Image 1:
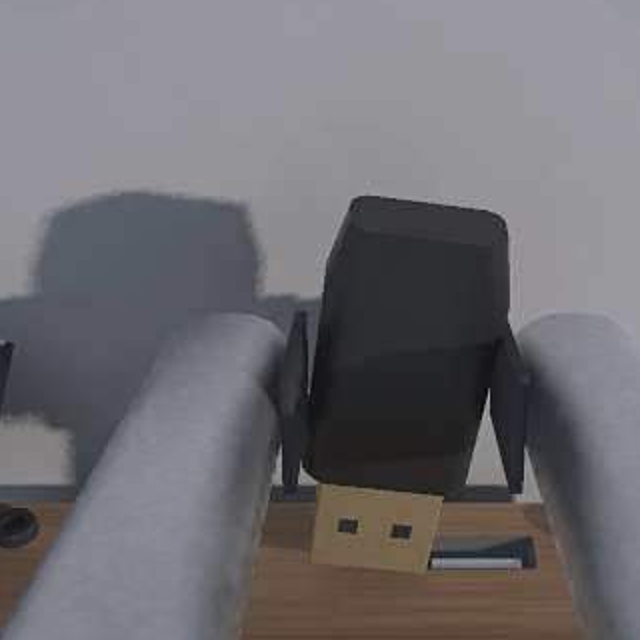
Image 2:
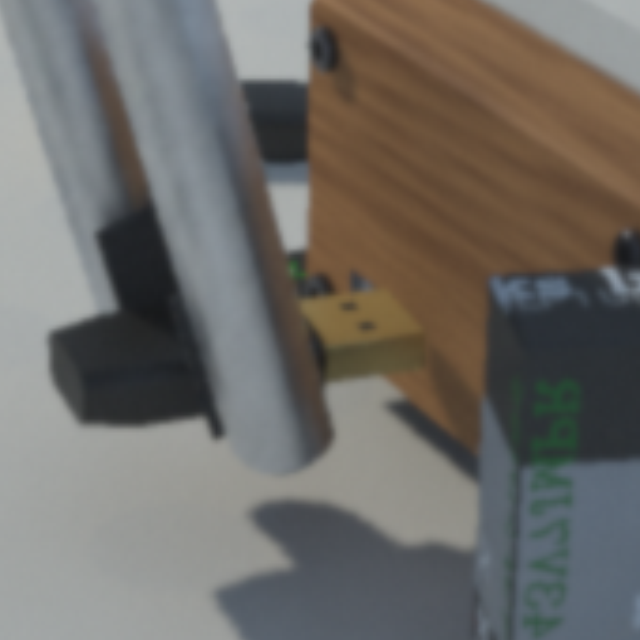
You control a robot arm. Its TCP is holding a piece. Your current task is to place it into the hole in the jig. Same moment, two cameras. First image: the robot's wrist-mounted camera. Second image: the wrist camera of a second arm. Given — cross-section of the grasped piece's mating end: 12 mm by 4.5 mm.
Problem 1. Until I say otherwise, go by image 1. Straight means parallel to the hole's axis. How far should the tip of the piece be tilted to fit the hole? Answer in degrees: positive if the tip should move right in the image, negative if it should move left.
+8.0°

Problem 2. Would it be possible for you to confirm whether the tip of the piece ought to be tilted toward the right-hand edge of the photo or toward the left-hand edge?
It ought to be tilted toward the right-hand edge.

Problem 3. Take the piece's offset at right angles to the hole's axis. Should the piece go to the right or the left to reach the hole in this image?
The right

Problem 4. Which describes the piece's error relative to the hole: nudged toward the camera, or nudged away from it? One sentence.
It's nudged toward the camera.

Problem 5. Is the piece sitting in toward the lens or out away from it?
in

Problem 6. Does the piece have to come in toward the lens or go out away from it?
out
